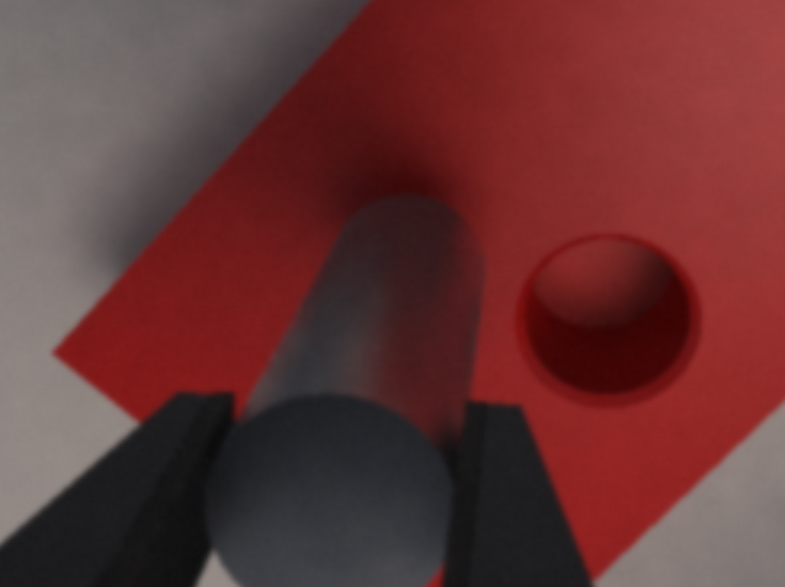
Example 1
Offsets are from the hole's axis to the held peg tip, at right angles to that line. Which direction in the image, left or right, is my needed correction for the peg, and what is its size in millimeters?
Right, 24.9 mm
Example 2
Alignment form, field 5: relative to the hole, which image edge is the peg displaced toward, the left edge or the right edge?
Left edge
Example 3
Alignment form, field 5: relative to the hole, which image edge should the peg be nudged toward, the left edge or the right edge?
Right edge
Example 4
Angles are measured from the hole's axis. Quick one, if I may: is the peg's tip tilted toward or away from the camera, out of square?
Away
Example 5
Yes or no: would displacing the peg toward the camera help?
No
